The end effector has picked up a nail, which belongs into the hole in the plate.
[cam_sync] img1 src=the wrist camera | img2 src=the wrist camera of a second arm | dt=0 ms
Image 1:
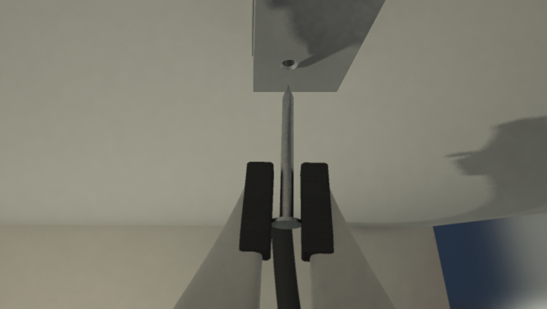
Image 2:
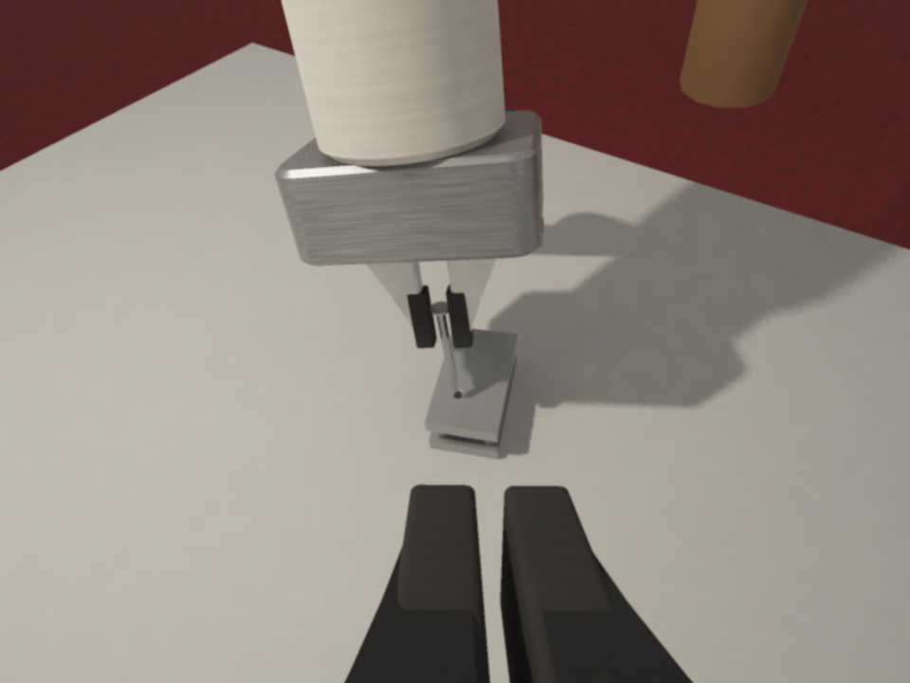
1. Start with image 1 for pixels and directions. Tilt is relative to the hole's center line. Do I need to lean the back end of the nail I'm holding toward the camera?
No.
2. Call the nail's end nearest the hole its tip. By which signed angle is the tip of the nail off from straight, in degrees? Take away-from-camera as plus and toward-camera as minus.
+10.3°
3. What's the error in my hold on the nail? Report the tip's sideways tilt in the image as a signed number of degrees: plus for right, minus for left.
3.8°
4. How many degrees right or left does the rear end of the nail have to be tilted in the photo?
3.8° right.
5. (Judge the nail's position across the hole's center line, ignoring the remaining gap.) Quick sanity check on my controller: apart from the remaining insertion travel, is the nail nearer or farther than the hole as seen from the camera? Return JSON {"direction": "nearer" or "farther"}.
{"direction": "farther"}
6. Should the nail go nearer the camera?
Yes
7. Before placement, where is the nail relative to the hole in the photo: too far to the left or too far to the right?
It's too far to the left.
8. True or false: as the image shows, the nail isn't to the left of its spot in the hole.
False
